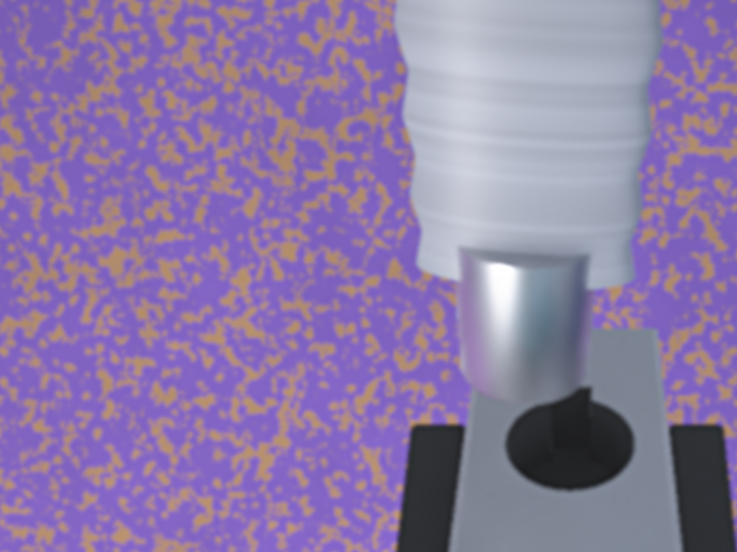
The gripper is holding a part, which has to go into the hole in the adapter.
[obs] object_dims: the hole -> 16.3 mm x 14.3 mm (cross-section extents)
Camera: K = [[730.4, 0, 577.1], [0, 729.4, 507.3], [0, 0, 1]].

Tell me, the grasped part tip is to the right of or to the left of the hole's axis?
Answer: Left
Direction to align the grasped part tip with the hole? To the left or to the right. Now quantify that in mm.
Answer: 4.5 mm right
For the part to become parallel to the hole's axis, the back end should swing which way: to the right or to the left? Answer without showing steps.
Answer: Left
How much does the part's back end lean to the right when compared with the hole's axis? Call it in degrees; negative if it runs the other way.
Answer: 4
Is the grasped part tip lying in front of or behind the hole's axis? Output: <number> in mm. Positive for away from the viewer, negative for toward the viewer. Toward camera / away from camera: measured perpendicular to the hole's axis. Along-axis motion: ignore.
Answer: -0.2
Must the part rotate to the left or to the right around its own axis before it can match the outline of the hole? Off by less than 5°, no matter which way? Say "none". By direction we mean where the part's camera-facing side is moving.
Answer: none
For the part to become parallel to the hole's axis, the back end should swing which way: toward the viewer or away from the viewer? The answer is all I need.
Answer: Toward
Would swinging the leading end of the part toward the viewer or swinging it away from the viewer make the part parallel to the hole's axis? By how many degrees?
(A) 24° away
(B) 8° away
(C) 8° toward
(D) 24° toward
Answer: B
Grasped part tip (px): x=525, y=369
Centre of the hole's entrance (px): x=570, y=441
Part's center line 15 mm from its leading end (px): x=526, y=221
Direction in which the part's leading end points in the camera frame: [-0.06, 0.73, 0.68]
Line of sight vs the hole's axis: 44°
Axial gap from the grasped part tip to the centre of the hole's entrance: 10.8 mm
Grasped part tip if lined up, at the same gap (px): x=569, y=366
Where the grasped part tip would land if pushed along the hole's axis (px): x=530, y=444
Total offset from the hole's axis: 4.5 mm
